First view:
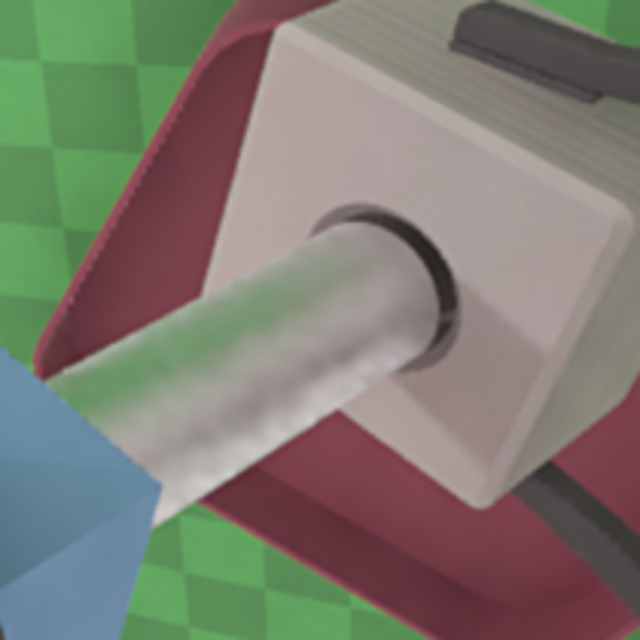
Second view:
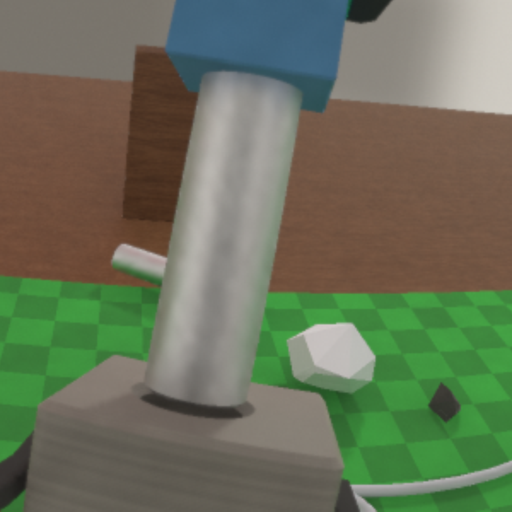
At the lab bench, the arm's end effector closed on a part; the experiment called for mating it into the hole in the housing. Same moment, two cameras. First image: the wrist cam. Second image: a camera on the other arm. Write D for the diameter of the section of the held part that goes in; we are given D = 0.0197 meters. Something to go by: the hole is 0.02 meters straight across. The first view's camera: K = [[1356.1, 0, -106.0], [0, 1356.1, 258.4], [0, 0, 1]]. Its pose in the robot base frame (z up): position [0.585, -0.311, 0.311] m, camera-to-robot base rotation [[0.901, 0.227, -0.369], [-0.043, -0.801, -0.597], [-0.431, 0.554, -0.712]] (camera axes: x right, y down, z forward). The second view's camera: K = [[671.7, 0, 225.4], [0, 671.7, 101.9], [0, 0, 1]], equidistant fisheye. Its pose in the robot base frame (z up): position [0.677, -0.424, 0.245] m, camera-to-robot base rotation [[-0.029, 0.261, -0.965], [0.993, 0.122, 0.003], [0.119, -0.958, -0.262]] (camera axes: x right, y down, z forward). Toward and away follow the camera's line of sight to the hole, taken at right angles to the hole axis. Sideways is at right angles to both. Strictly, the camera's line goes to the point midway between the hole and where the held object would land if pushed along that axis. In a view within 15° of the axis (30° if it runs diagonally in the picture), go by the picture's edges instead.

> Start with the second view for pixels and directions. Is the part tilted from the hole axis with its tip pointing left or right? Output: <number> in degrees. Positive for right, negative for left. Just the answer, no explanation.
0
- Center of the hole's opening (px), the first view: [378, 288]
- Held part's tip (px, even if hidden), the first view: [374, 291]
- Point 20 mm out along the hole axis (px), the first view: [280, 347]
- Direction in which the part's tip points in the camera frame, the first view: [0.79, -0.34, 0.51]
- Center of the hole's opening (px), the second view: [193, 399]
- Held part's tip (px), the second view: [194, 394]
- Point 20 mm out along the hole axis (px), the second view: [211, 298]
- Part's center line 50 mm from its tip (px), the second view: [242, 138]
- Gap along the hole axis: 1.0 mm
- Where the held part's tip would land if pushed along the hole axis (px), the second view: [193, 399]
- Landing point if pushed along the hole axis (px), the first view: [378, 288]
